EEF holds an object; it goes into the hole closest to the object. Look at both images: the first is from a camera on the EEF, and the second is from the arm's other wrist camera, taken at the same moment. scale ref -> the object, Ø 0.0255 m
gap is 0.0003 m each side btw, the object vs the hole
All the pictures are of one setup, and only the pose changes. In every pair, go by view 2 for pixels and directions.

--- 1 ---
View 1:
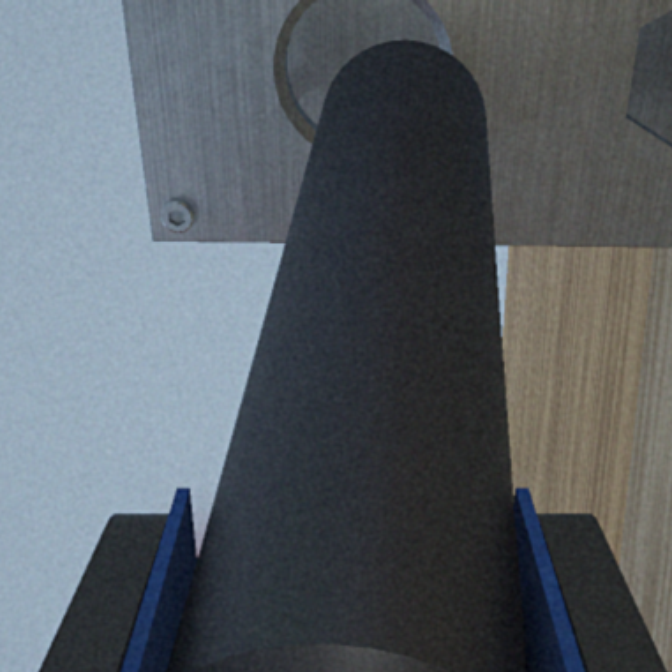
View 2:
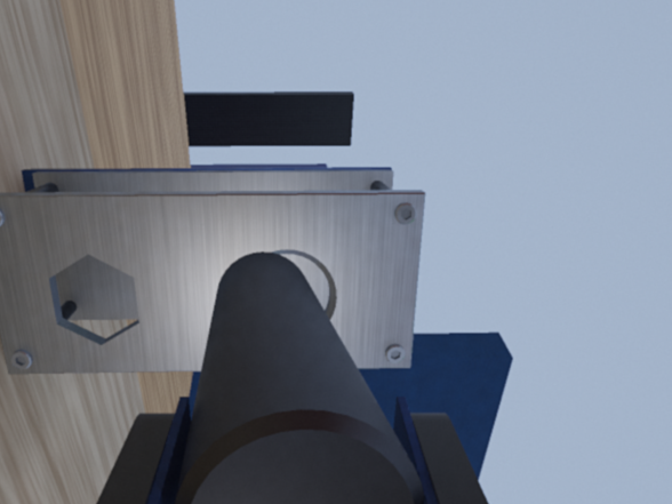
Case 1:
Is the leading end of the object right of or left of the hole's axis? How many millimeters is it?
left, 6.7 mm
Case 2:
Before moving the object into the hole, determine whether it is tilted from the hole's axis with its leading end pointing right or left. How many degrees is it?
left, 3 deg
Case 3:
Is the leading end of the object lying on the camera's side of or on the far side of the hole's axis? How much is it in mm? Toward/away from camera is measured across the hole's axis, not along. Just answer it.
camera's side, 4.6 mm

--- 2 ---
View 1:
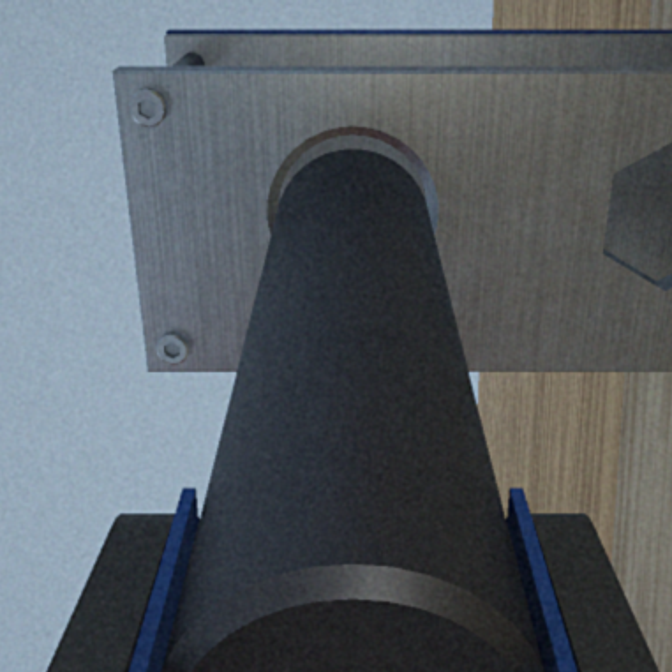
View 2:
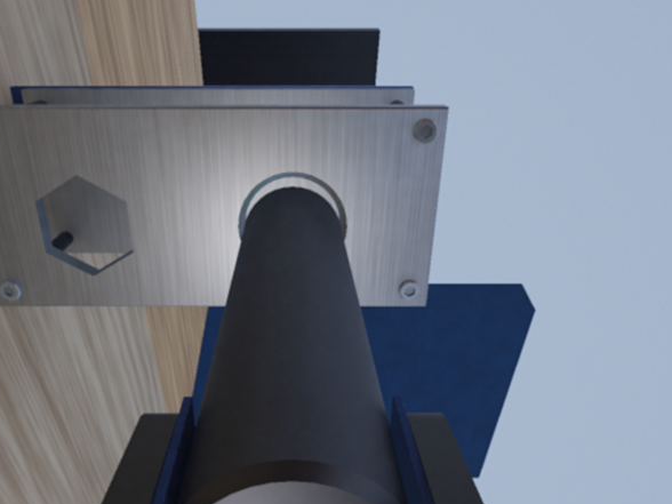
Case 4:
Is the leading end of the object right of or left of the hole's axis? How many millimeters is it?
0.0 mm
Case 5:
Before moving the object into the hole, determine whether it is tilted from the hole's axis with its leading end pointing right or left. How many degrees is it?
0 deg
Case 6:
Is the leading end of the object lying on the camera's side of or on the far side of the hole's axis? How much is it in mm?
0.0 mm
